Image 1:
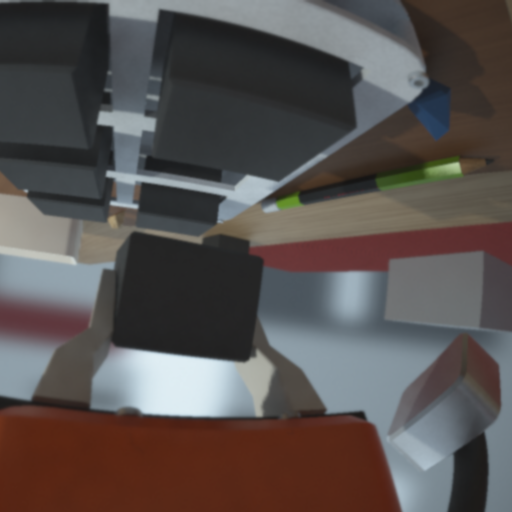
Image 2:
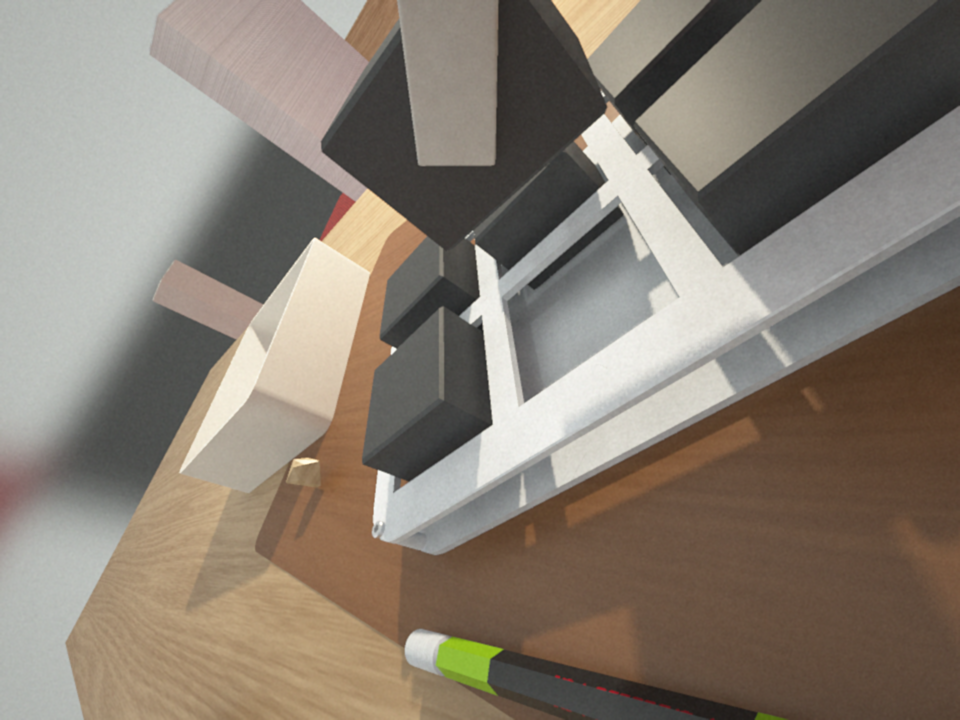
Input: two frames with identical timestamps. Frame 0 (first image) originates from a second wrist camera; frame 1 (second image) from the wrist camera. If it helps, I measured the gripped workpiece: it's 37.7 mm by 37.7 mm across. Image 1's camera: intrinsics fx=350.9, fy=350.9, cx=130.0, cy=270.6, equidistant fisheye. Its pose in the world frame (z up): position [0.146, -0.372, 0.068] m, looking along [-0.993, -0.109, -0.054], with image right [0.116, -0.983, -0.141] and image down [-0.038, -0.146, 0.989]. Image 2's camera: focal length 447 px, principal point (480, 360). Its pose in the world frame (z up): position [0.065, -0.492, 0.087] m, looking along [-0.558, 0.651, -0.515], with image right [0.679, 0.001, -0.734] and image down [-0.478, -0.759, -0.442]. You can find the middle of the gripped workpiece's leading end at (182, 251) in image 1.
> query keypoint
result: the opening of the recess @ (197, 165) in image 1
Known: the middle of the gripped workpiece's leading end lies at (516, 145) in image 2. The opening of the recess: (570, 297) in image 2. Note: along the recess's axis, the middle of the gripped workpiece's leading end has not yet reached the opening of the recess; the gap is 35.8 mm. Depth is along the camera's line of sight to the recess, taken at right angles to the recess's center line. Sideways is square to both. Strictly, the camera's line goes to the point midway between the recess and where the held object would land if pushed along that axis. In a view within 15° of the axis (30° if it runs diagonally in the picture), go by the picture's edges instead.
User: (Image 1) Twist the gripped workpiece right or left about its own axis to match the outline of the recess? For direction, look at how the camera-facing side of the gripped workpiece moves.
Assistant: Left
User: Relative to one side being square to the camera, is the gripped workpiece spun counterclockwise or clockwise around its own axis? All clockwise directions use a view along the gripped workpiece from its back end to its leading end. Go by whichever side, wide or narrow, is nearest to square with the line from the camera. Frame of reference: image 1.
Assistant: Clockwise
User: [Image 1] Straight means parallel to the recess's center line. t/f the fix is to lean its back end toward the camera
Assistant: false
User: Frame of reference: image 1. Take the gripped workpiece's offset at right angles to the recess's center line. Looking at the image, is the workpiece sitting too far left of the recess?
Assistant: Yes
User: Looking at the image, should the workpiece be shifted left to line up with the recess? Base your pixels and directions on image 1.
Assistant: No
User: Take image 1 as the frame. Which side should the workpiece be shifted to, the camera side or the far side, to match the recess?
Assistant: The far side, 16.7 mm.
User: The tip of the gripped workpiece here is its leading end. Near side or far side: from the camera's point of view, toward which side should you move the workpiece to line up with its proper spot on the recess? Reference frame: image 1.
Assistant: Far side
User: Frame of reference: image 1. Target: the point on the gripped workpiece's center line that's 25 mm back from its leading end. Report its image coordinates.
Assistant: (169, 331)
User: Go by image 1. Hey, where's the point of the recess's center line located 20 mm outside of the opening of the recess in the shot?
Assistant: (191, 215)
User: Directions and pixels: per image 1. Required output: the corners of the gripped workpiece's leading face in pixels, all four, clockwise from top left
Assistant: (134, 230), (260, 256), (214, 266), (120, 248)
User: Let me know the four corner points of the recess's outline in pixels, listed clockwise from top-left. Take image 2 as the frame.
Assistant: (501, 297), (617, 194), (680, 297), (518, 407)
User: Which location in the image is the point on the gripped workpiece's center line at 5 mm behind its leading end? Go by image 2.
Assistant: (500, 127)
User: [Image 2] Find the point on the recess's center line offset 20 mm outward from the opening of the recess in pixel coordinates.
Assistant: (516, 253)
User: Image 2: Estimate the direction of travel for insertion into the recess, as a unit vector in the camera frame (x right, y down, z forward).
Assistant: [0.73, 0.44, 0.52]
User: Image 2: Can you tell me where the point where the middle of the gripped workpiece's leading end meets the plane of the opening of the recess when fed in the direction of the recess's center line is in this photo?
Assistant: (617, 245)
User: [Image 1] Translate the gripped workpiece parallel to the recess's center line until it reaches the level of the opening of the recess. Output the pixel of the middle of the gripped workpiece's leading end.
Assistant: (194, 146)
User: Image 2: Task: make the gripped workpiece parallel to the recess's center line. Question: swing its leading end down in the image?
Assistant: No
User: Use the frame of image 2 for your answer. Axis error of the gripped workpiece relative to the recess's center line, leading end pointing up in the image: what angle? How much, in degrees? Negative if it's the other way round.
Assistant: -2
